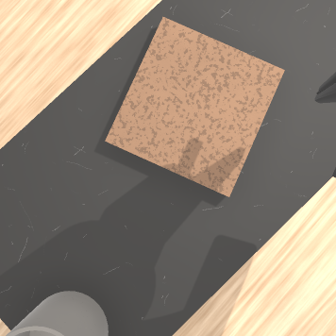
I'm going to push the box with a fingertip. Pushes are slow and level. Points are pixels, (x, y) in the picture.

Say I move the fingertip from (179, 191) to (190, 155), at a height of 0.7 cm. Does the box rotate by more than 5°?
No
